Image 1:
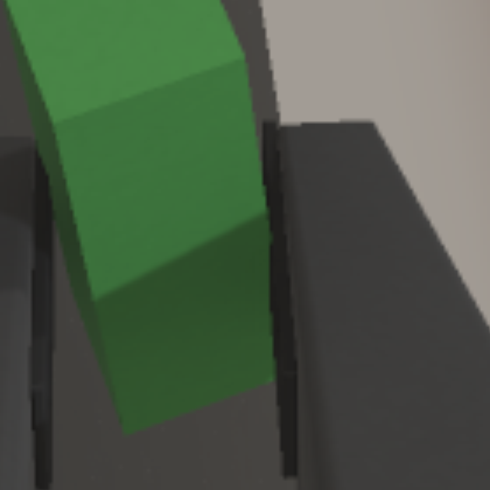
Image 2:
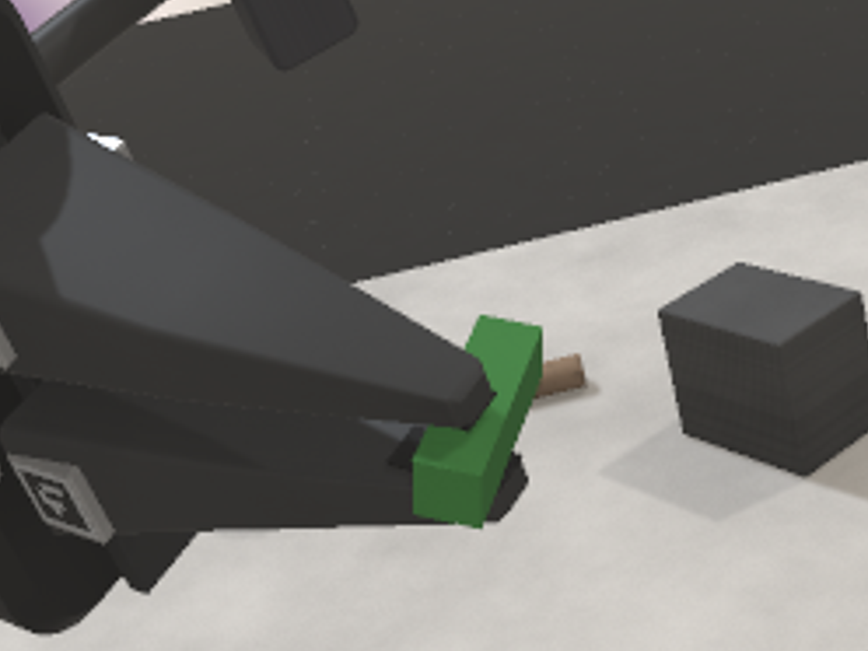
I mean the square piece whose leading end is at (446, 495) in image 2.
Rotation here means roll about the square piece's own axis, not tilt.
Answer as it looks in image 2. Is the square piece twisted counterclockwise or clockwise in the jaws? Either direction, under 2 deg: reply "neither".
clockwise
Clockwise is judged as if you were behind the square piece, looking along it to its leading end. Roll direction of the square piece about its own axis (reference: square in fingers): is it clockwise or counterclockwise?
counterclockwise
